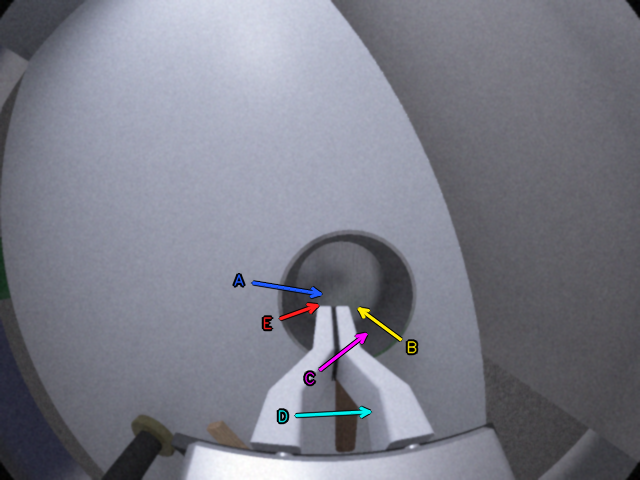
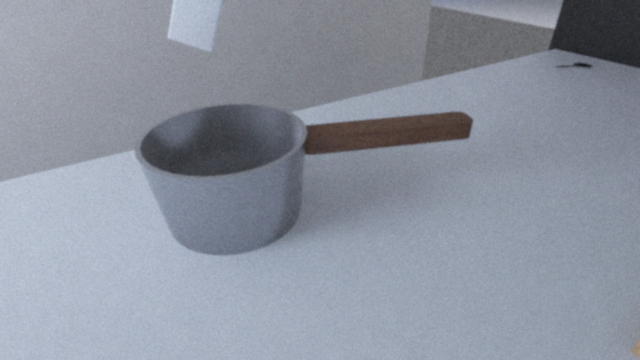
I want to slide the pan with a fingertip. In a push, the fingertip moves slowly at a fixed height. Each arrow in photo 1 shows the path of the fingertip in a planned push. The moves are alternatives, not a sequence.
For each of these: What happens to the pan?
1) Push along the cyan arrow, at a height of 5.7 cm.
It slides, and turns counterclockwise by about 20° (seen from above).
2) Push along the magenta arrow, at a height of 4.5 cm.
It slides, and turns counterclockwise by about 30° (seen from above).
